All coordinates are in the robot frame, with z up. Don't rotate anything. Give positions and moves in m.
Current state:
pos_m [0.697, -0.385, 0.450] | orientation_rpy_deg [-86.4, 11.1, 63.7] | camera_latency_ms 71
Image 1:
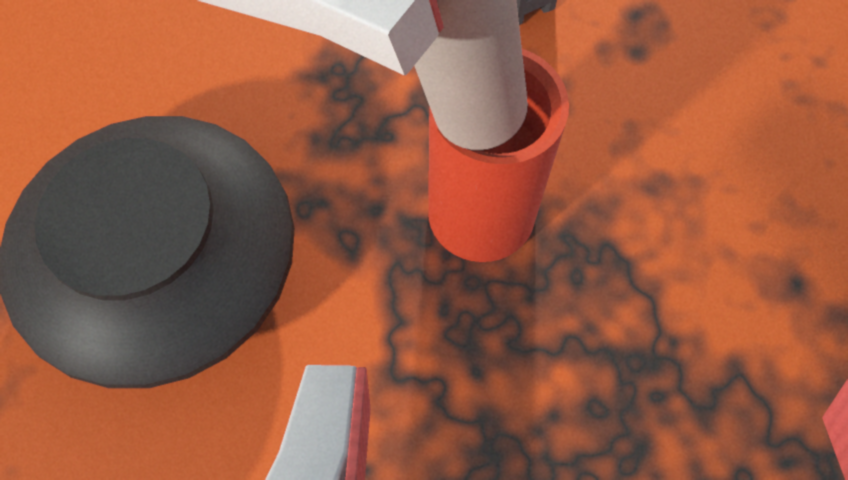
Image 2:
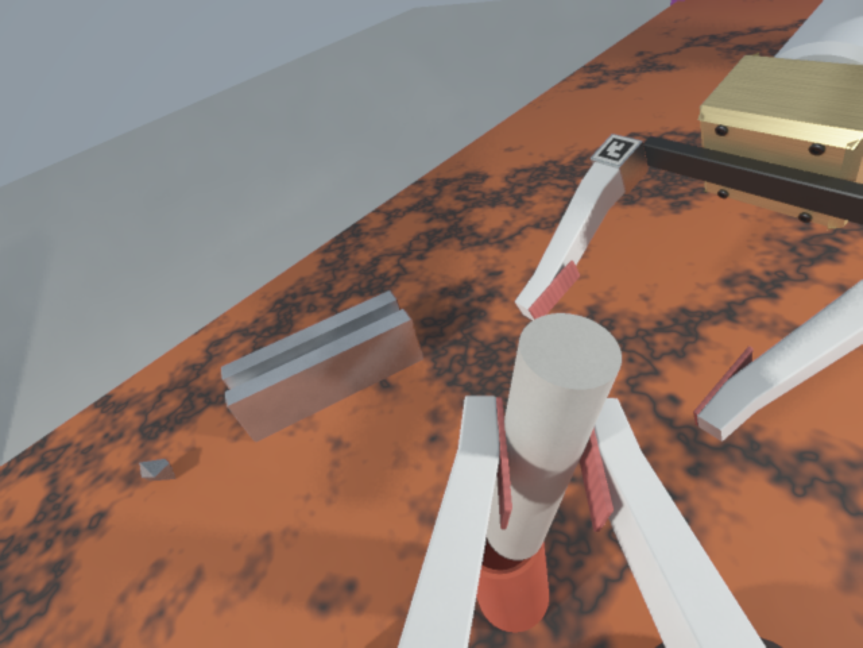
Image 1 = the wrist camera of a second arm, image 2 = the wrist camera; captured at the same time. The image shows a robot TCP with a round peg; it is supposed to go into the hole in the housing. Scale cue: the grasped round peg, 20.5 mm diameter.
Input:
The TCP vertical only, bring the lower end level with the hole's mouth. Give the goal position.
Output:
[0.697, -0.385, 0.445]
